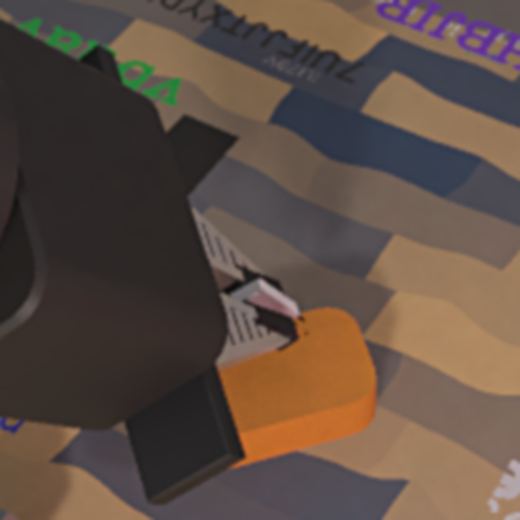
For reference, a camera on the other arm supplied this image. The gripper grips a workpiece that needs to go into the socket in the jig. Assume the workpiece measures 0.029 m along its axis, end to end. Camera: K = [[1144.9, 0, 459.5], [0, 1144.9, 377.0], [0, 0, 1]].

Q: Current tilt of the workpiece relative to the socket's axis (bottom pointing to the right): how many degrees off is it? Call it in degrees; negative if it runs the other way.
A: 23
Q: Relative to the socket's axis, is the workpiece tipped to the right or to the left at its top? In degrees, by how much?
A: 23° left
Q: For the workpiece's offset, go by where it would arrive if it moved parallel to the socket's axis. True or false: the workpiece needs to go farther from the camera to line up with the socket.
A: True
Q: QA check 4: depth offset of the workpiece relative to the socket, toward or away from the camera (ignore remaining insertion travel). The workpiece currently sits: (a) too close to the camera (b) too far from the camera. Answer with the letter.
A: a
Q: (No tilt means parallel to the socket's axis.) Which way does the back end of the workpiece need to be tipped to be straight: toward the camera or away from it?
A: The back end needs to be tipped away from the camera.
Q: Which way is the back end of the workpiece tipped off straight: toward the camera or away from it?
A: The back end is tipped toward the camera.
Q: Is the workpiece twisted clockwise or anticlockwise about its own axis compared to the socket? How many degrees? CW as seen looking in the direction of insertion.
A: Unclear from this view: somewhere between 18° clockwise and 14° anticlockwise. I'd look again from closer, or from another side.
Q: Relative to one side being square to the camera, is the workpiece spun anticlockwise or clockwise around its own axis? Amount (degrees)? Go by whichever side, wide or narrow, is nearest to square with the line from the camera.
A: Hard to tell from this view: somewhere between 46° clockwise and 13° clockwise. I'd look again from closer, or from another side.
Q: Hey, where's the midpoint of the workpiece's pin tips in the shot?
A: [295, 324]
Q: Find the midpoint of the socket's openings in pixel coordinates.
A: [297, 334]
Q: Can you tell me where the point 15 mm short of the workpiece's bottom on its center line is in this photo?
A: [270, 308]
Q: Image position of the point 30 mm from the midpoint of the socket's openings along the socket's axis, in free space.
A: [290, 265]
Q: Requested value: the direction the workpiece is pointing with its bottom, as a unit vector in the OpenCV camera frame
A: [0.28, 0.23, 0.93]
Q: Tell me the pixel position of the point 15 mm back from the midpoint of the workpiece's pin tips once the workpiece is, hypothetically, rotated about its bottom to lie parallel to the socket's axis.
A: [291, 289]
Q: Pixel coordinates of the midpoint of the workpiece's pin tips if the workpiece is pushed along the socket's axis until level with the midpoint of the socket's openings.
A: [296, 339]
